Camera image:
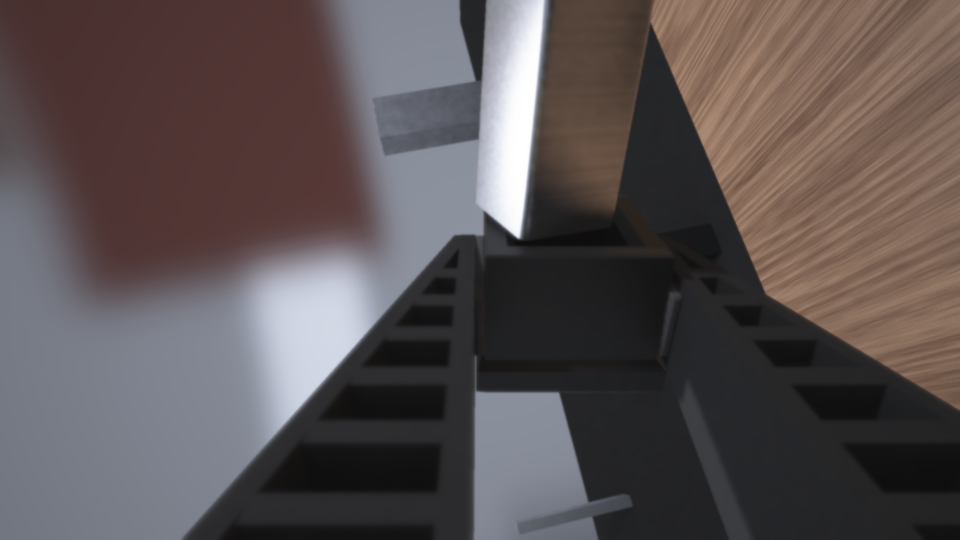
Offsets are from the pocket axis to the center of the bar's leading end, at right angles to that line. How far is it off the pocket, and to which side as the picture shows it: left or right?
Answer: 5 mm to the left

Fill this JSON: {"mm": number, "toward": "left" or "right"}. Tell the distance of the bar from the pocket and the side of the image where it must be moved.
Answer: {"mm": 5, "toward": "right"}

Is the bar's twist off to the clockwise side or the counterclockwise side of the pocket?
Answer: counterclockwise

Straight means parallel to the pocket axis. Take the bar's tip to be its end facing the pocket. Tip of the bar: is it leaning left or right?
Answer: Left.

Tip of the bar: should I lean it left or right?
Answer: Right.

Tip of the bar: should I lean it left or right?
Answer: Right.

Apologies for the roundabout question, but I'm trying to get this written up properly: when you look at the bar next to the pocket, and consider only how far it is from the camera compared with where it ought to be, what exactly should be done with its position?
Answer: Move it closer to the camera

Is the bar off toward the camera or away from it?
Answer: away

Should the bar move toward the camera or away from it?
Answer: toward
